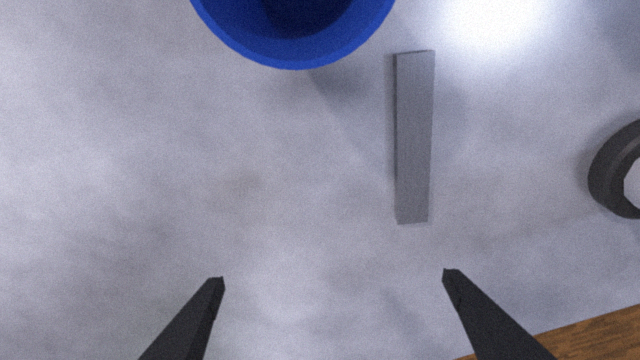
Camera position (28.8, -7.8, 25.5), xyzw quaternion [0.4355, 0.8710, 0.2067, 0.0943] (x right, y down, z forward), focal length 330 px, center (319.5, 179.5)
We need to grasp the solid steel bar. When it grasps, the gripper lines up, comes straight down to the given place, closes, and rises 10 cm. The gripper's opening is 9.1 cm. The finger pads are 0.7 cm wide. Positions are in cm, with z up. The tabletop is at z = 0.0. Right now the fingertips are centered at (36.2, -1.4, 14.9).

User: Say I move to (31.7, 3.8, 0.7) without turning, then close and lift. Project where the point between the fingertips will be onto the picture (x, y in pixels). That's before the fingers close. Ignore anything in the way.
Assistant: (409, 147)

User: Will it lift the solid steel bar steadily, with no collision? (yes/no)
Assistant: yes

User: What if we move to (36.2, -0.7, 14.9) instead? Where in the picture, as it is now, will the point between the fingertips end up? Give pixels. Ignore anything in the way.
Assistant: (345, 285)

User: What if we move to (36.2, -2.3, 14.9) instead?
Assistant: (315, 268)

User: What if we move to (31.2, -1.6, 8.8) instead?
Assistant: (381, 137)

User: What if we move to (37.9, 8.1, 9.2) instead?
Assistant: (424, 297)

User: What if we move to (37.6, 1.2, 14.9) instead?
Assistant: (358, 322)

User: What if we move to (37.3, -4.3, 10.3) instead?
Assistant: (272, 204)

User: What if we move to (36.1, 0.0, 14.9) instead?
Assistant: (359, 291)
